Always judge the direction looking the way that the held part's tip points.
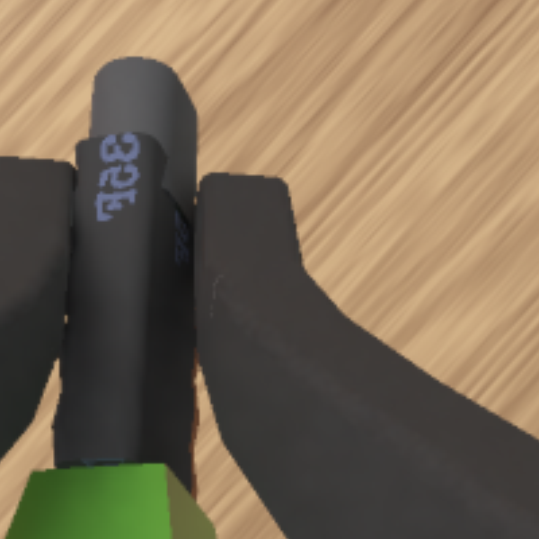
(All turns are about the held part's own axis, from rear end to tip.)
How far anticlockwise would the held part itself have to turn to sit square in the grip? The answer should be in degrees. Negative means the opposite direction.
-21.2
